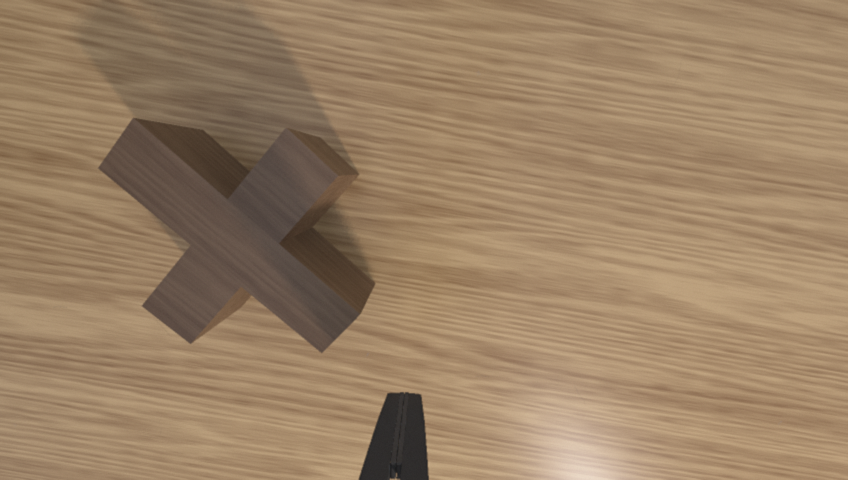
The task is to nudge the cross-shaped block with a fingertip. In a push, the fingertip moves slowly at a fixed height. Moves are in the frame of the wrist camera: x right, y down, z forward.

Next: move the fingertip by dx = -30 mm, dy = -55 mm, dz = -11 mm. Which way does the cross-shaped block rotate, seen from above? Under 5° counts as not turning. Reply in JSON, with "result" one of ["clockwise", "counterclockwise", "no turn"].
{"result": "counterclockwise"}
